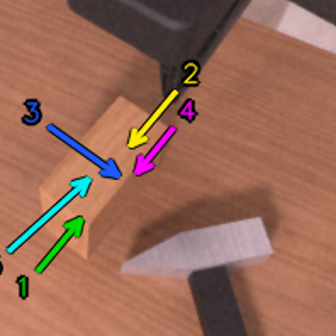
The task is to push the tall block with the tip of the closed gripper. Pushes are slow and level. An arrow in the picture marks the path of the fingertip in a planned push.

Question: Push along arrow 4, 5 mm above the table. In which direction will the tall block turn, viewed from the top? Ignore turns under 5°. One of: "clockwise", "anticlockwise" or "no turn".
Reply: no turn
